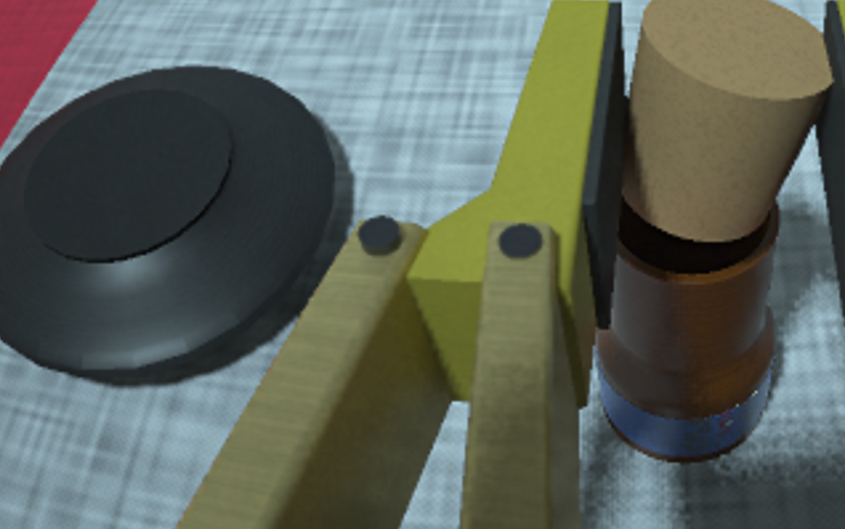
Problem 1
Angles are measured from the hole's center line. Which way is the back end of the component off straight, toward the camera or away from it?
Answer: Away from the camera, by 9°.
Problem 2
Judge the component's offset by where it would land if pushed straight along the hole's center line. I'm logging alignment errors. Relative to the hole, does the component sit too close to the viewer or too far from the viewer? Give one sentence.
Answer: It sits too close to the viewer.
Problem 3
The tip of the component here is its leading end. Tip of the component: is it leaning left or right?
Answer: Left.
